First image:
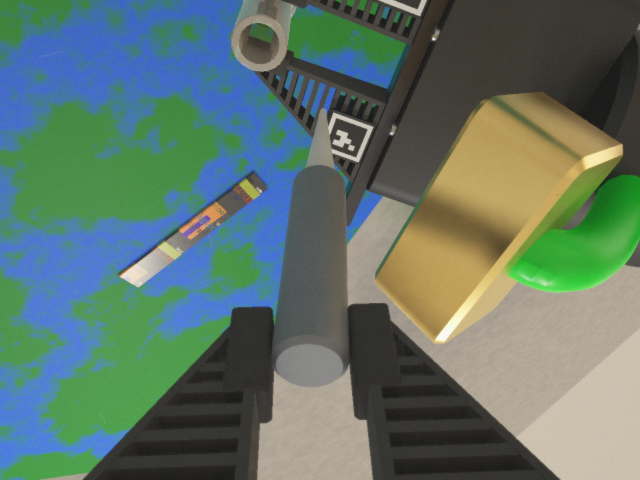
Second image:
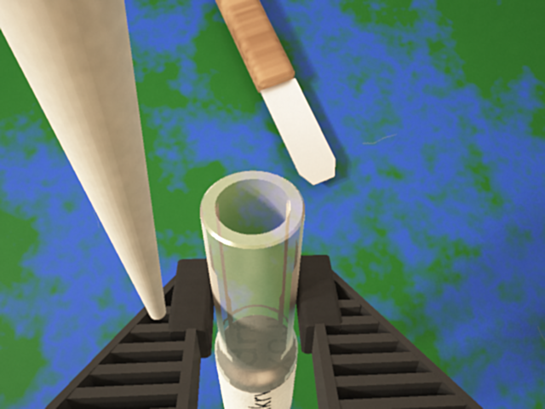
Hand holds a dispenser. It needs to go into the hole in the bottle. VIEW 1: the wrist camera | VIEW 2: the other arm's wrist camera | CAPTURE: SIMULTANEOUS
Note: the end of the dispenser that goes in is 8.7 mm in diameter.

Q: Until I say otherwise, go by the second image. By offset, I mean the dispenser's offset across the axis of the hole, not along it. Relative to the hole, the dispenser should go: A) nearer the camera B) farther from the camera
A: B
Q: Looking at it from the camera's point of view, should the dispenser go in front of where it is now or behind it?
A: behind
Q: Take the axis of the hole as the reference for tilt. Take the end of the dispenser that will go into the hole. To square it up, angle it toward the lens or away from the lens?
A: Away from the lens
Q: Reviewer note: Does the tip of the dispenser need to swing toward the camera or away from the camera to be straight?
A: The tip needs to swing 2° away from the camera.
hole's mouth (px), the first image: [259, 44]
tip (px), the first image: [323, 110]
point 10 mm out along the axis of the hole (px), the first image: [256, 55]
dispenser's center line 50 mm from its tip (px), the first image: [318, 200]
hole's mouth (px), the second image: [252, 205]
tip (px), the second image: [157, 312]
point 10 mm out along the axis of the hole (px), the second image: [251, 158]
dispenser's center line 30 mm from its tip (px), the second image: [79, 61]
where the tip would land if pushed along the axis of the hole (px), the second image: [169, 346]
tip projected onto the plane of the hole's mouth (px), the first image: [322, 99]
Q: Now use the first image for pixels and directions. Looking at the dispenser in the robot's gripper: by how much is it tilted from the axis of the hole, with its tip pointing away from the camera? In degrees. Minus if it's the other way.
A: 0
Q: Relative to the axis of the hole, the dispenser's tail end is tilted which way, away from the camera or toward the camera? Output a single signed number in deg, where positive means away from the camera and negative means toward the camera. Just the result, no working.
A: 0
